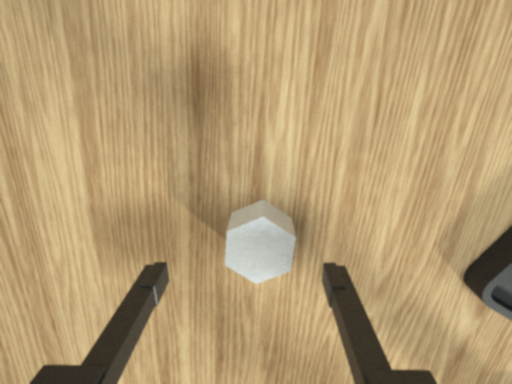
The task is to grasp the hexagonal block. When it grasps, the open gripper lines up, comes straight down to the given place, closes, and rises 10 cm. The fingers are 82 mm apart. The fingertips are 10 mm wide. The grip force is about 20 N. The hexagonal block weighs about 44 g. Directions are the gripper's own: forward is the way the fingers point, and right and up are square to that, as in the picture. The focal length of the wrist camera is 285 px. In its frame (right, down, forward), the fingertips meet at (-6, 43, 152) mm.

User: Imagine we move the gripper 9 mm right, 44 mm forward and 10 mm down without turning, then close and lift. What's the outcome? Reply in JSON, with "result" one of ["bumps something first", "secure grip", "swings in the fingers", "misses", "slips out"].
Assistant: {"result": "secure grip"}

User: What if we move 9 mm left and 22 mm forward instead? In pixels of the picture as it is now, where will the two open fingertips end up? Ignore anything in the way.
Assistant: (164, 249) and (299, 249)

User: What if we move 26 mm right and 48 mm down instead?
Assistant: (220, 338) and (360, 340)

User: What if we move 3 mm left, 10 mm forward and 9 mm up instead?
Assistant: (166, 247) and (314, 247)
